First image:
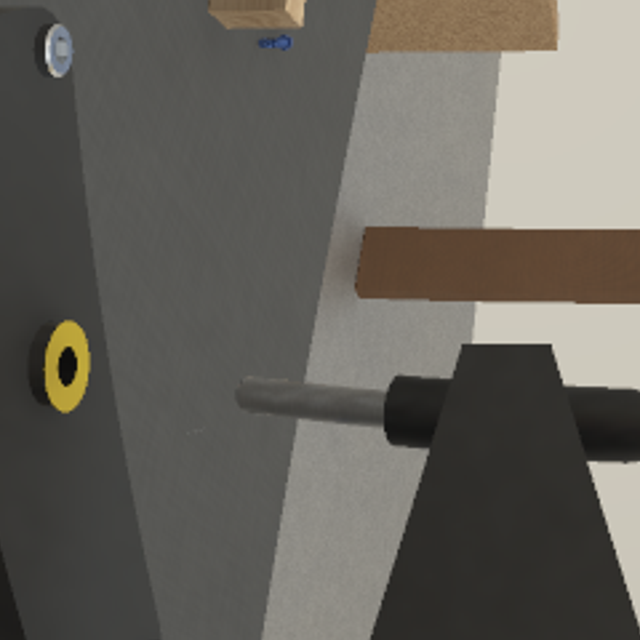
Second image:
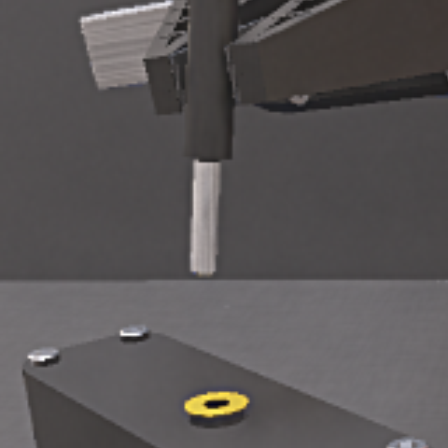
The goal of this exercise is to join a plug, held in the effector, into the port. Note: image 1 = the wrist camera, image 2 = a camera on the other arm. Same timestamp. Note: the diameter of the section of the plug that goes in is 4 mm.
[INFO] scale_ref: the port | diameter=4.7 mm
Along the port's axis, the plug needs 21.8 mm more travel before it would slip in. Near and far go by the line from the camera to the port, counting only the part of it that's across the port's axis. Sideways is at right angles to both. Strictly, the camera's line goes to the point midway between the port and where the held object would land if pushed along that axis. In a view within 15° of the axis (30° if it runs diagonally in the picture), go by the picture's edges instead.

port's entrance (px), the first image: [67, 366]
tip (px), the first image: [242, 393]
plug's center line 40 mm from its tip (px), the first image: [610, 425]
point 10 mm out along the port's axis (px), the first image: [144, 375]
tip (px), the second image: [202, 273]
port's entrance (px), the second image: [216, 403]
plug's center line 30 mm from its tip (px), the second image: [211, 74]
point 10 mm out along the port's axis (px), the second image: [210, 346]
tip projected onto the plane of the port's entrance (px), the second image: [216, 401]
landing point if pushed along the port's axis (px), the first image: [66, 375]
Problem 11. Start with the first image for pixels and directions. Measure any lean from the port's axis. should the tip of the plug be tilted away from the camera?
no
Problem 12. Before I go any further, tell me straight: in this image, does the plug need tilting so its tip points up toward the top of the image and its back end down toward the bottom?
No
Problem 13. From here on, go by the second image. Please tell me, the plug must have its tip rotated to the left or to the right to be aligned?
To the right.
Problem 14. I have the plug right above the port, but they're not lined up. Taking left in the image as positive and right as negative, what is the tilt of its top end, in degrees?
-8°
